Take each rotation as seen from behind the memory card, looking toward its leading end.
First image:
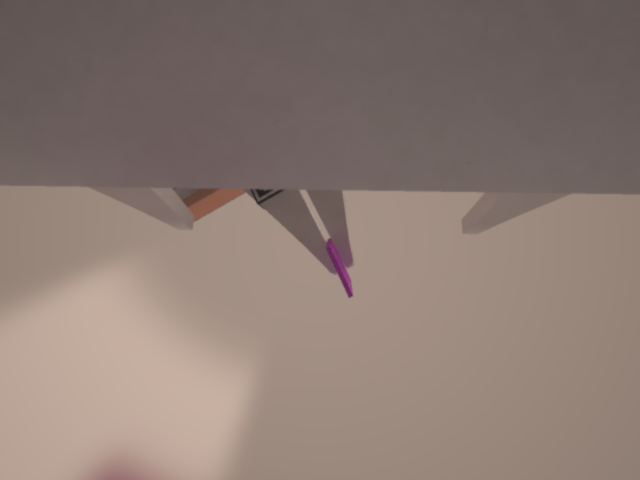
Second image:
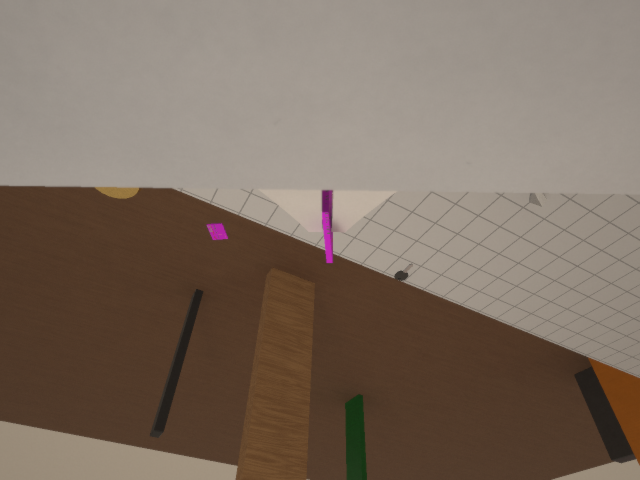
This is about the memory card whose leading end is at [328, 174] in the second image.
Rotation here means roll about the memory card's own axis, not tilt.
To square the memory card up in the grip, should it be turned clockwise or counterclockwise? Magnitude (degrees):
clockwise, 4°

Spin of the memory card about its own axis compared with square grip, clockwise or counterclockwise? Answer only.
counterclockwise
